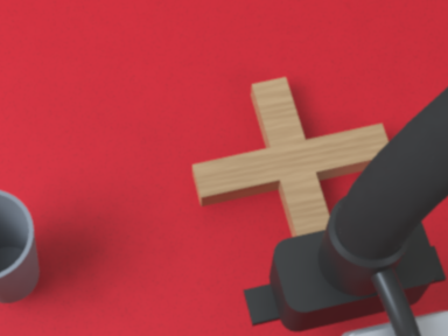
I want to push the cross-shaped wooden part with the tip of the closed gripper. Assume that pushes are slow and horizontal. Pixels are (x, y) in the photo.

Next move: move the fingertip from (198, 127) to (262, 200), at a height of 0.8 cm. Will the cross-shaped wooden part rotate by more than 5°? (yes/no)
yes
